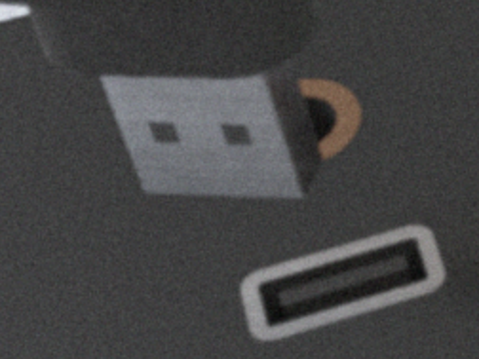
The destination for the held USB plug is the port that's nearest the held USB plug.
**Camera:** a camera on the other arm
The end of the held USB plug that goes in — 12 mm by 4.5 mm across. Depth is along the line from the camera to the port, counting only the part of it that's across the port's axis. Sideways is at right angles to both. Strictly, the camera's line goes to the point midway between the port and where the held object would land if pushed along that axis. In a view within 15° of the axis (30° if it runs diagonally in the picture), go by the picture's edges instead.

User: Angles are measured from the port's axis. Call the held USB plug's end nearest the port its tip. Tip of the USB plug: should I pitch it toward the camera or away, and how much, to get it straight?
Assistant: Away, 10°
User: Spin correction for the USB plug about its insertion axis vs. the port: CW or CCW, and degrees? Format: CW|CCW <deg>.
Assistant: CCW 29
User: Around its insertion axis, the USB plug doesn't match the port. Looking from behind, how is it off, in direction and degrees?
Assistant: Clockwise by 29°
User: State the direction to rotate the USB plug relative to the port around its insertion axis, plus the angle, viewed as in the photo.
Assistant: counterclockwise, 29°
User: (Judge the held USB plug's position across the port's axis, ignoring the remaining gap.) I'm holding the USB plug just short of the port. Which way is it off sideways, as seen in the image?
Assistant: Left.
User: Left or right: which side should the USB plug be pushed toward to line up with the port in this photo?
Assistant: right
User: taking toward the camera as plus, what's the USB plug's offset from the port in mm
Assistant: -2.7 mm
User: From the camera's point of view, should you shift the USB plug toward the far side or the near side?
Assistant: The near side
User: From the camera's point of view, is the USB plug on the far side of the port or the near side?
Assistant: The far side
